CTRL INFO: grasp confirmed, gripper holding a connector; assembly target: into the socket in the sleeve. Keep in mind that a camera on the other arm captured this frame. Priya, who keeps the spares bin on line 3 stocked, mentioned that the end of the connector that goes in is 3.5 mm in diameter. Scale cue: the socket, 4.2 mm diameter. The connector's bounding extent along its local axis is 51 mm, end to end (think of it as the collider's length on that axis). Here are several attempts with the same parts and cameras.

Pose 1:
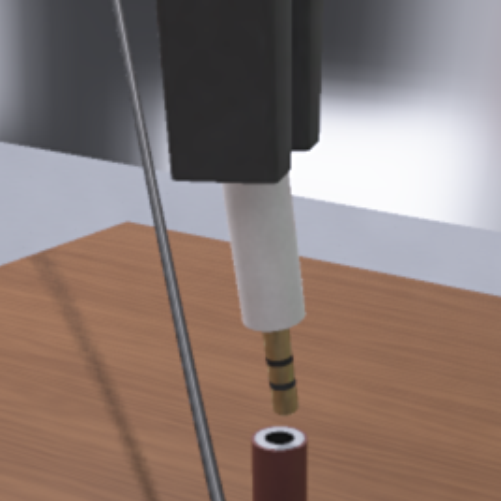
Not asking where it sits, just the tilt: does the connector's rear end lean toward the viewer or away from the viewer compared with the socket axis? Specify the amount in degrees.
Toward, 7°

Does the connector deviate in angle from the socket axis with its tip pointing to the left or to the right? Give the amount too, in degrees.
Right, 6°

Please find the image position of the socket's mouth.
(279, 438)

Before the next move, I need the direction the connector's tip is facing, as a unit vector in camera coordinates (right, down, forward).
[0.12, 0.81, 0.58]

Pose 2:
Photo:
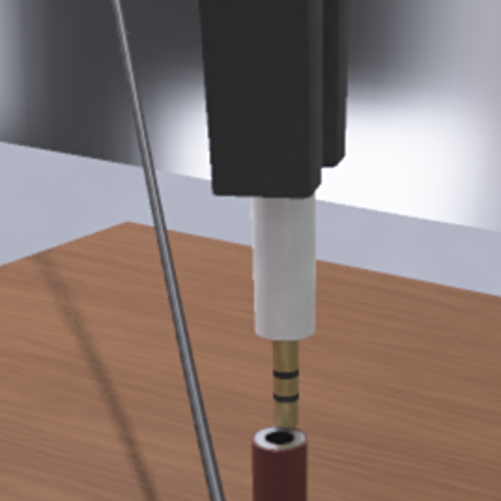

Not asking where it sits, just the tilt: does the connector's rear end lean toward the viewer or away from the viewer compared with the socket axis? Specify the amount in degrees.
0°

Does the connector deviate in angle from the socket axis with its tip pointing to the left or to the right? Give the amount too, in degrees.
Right, 1°

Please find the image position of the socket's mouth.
(279, 438)

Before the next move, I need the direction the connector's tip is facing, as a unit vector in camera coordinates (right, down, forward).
[0.02, 0.88, 0.48]

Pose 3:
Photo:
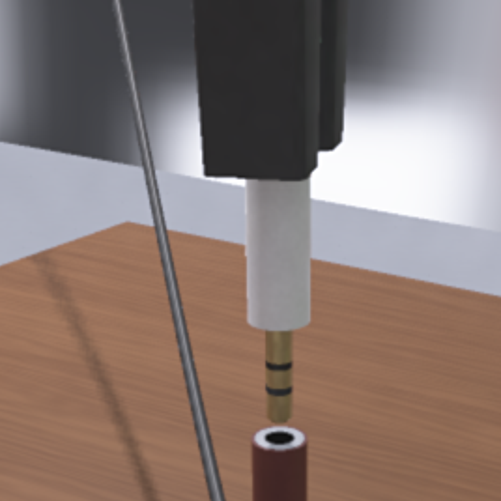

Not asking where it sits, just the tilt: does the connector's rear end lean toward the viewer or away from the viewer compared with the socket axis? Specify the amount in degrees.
0°

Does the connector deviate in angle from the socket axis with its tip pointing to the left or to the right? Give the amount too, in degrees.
0°

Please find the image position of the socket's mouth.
(279, 438)

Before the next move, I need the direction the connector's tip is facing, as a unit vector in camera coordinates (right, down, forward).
[0.00, 0.88, 0.48]

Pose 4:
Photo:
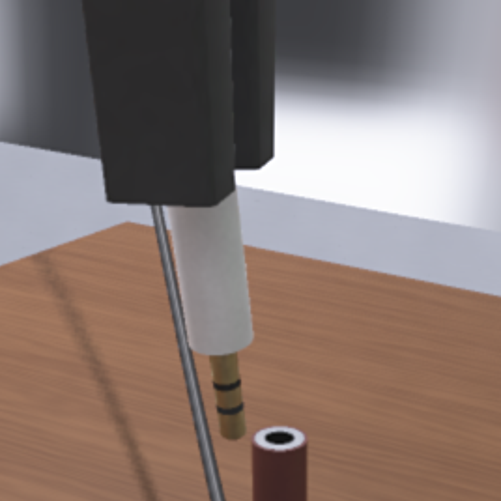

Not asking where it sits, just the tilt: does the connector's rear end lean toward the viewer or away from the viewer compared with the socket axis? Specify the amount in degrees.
Toward, 7°

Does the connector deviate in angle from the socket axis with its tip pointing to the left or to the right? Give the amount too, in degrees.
Right, 5°

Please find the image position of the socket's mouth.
(279, 438)

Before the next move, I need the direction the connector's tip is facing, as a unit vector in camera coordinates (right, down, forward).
[0.08, 0.81, 0.58]

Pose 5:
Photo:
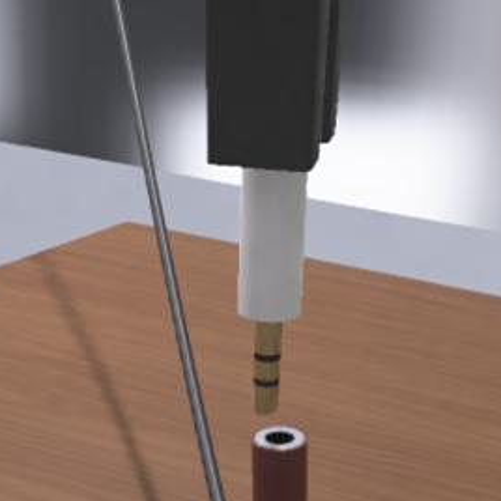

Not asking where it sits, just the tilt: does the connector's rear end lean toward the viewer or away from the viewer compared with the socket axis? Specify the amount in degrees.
0°

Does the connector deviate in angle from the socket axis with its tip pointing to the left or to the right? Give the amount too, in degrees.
Left, 3°

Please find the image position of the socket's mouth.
(279, 438)

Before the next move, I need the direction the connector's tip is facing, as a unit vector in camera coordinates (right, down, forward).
[-0.04, 0.87, 0.49]

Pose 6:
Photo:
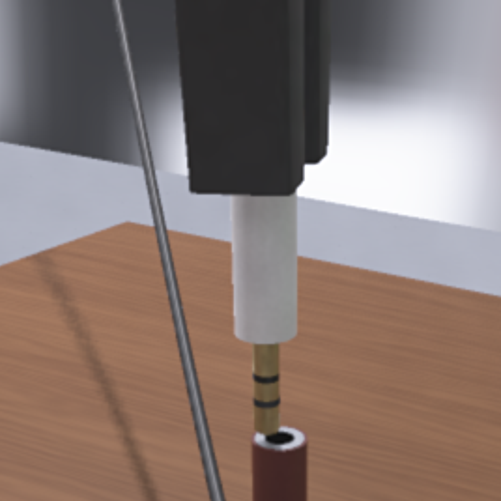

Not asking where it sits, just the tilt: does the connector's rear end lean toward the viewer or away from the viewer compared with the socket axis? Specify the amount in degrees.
0°

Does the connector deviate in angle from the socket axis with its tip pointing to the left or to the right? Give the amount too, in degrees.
0°

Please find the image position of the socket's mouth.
(279, 438)

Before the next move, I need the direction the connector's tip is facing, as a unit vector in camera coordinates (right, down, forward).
[0.00, 0.88, 0.48]

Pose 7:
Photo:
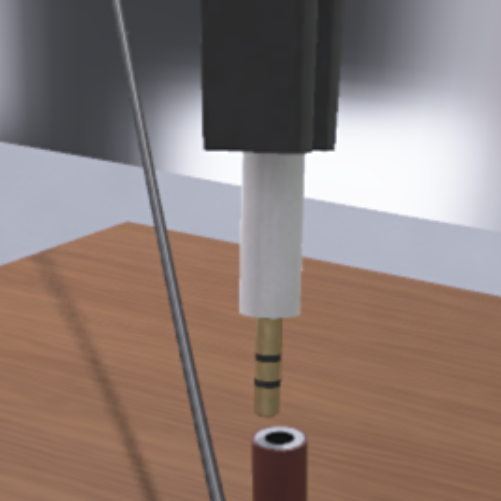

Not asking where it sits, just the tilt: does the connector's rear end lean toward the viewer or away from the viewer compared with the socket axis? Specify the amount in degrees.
Away, 9°

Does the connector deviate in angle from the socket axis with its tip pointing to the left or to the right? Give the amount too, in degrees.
Left, 2°

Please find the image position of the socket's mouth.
(279, 438)

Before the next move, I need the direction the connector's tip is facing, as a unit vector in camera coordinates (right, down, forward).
[-0.03, 0.94, 0.34]

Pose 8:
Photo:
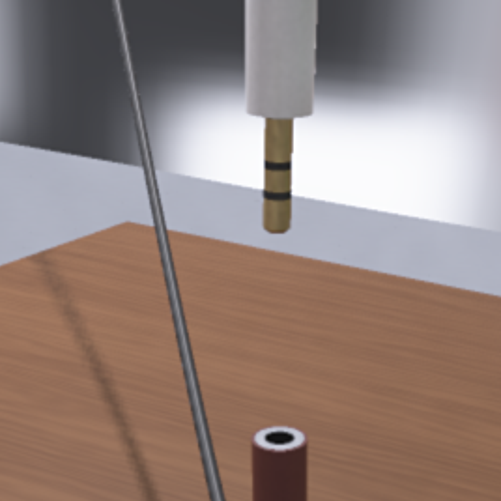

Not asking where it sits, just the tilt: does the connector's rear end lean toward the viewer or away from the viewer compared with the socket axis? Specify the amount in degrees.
Toward, 1°

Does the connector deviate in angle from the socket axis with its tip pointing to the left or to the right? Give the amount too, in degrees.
Left, 1°

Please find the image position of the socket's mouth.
(279, 438)

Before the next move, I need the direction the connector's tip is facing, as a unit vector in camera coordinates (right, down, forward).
[-0.02, 0.86, 0.50]
